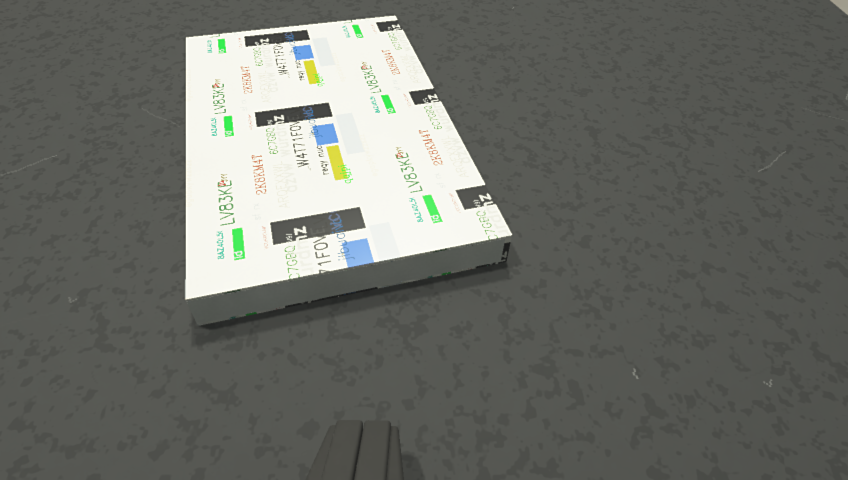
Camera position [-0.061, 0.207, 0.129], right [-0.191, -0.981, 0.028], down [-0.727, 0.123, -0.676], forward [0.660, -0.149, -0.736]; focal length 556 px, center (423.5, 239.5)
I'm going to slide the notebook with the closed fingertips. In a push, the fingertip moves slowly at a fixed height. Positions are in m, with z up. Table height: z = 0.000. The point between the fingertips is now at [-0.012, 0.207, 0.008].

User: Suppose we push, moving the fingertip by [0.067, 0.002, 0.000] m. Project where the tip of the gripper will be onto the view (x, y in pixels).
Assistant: [331, 233]

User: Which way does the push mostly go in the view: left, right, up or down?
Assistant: up

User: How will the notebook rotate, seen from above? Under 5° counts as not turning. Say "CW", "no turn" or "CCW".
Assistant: no turn

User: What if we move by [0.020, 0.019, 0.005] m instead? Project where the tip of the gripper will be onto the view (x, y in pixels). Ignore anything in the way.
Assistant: [271, 369]
